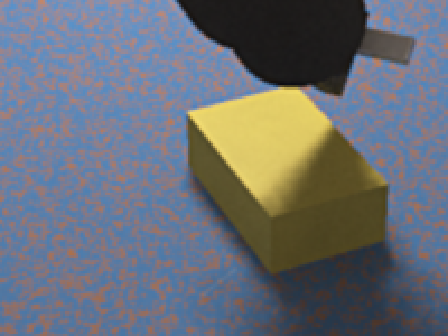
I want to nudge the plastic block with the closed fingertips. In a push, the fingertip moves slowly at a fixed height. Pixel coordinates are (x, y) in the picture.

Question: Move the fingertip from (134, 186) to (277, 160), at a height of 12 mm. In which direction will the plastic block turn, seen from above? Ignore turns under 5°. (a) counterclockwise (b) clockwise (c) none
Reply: b
